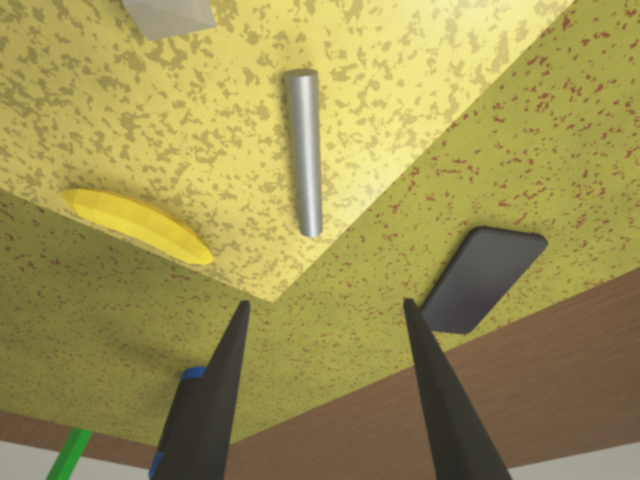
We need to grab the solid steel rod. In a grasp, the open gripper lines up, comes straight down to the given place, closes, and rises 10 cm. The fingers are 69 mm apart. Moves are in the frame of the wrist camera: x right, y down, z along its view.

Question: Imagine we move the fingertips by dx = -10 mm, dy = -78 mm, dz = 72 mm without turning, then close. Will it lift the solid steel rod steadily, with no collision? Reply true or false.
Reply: false

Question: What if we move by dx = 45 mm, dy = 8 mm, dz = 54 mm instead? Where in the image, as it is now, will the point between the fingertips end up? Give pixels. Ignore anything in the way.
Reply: (397, 298)

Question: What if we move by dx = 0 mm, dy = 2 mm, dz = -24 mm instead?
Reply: (327, 320)

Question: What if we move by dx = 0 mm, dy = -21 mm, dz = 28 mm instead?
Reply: (325, 252)

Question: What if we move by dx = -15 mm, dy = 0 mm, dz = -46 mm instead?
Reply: (279, 332)

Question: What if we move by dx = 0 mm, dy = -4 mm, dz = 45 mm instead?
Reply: (324, 280)

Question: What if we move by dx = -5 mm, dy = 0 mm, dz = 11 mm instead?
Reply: (315, 297)

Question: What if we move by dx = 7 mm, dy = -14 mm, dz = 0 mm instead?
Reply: (342, 270)

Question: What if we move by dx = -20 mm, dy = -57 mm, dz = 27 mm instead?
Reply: (288, 186)
